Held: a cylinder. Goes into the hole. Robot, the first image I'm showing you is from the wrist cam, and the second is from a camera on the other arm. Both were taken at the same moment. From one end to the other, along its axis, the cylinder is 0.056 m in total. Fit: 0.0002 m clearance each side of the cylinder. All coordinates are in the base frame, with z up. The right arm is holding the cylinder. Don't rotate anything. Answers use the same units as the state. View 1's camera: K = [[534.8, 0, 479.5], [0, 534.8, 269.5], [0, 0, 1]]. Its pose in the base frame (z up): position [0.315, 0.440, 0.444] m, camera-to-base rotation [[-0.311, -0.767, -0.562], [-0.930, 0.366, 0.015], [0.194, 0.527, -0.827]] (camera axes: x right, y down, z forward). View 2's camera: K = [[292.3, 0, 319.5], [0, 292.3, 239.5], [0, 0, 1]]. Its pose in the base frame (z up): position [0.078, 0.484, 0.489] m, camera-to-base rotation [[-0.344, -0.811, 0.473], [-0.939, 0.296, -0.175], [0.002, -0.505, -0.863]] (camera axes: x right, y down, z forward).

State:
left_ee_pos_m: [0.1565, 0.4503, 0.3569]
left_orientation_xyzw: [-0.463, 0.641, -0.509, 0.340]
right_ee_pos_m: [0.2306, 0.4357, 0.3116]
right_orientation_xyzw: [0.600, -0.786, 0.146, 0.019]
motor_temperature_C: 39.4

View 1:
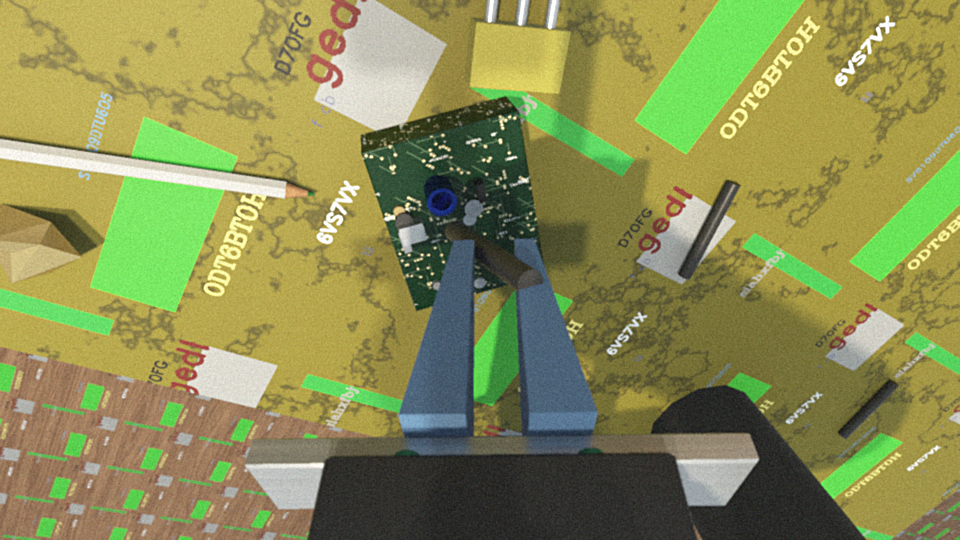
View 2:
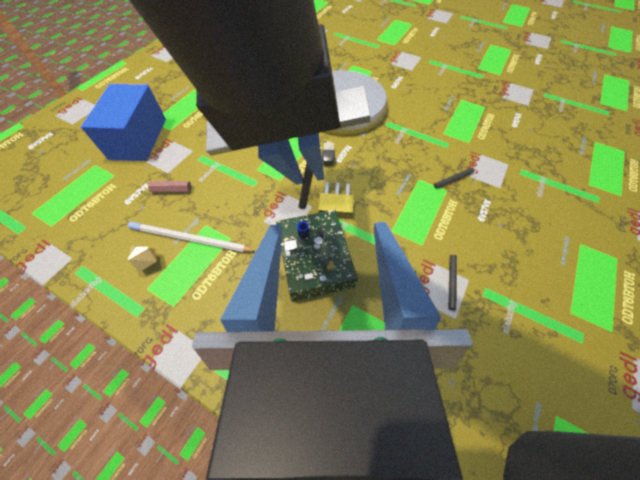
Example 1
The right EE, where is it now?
[0.2306, 0.4357, 0.3116]
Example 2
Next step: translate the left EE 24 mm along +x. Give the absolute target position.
[0.1805, 0.4503, 0.3569]
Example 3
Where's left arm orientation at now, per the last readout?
[-0.463, 0.641, -0.509, 0.340]
